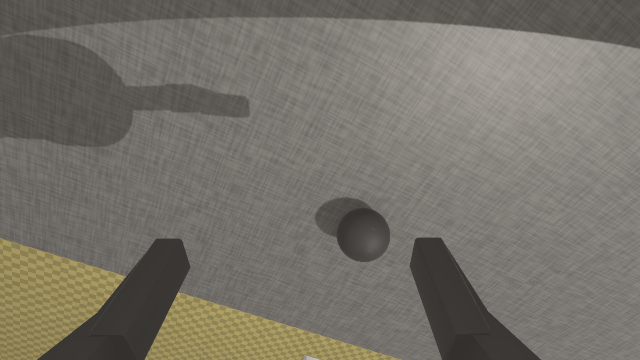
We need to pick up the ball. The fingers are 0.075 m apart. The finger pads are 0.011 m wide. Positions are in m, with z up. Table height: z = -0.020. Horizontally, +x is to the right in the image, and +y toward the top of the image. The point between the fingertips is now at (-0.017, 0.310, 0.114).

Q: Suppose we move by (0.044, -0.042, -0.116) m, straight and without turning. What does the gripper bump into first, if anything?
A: Nothing

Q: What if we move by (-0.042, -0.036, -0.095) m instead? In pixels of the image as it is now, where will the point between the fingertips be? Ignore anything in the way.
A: (246, 191)

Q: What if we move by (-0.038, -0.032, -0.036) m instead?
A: (228, 249)

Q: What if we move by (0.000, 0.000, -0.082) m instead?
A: (307, 150)

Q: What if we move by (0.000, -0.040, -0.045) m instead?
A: (306, 249)
